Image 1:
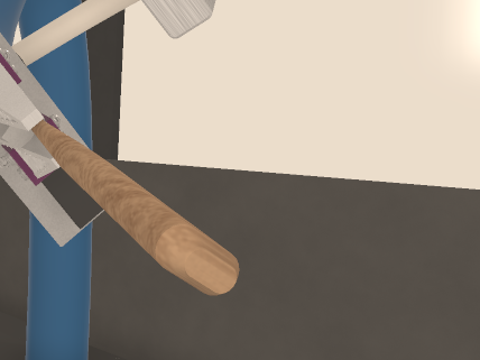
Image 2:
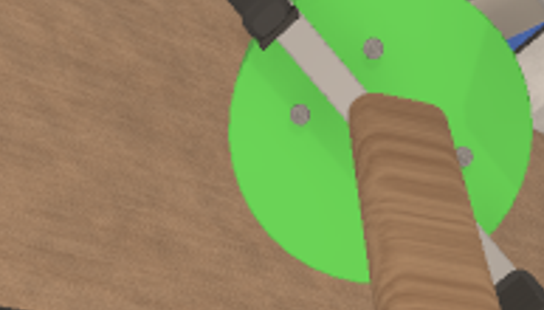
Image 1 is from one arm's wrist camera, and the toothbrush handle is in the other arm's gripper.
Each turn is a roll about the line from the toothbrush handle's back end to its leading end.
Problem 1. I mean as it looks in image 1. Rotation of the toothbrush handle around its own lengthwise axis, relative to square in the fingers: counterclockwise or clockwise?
Counterclockwise

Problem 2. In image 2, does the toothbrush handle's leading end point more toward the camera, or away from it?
Away

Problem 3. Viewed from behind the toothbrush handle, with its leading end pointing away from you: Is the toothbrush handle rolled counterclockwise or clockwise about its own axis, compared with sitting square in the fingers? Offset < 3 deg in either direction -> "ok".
Clockwise

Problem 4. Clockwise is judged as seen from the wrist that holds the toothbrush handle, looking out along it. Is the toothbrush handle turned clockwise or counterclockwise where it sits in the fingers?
Clockwise

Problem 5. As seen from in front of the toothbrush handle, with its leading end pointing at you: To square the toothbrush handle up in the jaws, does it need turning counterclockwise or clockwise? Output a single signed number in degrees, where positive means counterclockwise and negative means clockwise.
-17
